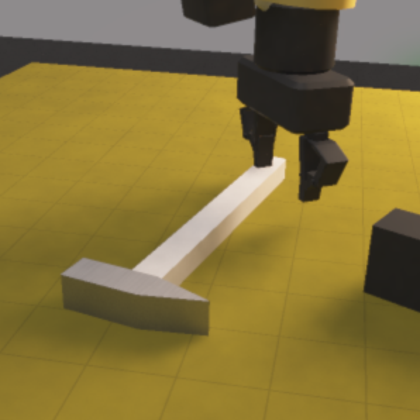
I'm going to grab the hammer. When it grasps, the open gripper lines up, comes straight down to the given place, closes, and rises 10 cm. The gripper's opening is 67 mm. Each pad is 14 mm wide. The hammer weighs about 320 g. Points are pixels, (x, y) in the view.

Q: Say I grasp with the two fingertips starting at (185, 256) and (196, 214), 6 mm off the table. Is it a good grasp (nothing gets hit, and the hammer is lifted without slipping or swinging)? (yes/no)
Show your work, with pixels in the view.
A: Way in: a finger hits the hammer at (175, 241).
Answer: no
